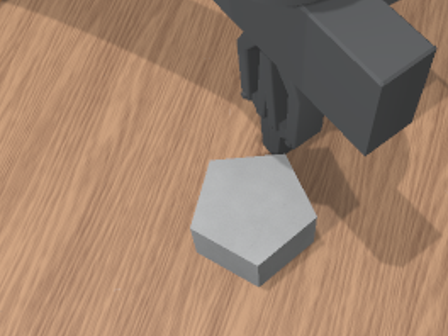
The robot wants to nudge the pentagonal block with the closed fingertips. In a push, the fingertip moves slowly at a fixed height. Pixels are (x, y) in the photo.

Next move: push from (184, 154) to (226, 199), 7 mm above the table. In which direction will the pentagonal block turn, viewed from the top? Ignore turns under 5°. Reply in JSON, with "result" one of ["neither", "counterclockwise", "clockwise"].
{"result": "neither"}
